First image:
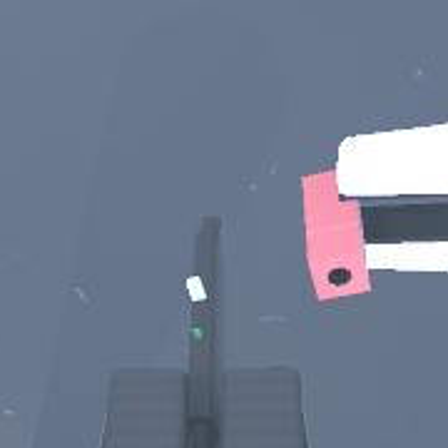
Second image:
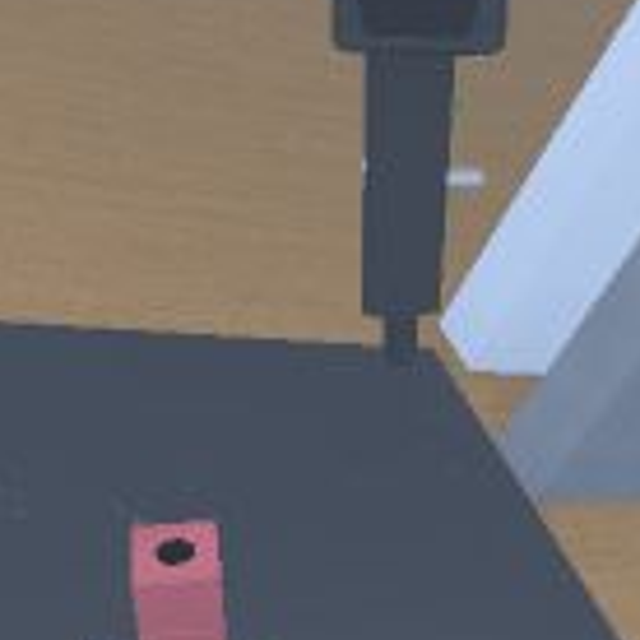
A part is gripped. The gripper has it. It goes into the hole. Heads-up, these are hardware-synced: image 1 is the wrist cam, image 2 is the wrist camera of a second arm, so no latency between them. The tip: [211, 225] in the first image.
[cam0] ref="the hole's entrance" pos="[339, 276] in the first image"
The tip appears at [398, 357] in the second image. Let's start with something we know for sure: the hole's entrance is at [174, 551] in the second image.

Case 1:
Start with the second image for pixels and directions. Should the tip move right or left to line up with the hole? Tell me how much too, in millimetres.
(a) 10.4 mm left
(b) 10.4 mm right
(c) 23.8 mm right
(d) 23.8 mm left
d

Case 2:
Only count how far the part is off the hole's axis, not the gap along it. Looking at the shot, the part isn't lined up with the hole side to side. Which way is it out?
Right

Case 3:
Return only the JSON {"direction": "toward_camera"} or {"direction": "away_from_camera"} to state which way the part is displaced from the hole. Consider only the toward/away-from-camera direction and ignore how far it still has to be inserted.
{"direction": "away_from_camera"}

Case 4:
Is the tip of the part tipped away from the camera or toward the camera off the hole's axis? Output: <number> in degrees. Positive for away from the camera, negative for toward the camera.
0
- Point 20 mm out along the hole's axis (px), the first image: [348, 362]
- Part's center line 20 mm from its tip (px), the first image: [208, 317]
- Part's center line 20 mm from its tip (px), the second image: [405, 183]
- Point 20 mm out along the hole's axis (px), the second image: [157, 390]
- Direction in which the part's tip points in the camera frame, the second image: [-0.01, 0.75, 0.66]
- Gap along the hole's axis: 11.7 mm
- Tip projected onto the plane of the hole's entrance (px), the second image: [395, 444]
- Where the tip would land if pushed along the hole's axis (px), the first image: [212, 178]

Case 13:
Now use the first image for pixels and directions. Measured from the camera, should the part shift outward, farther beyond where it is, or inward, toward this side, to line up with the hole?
Outward

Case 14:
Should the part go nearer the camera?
No
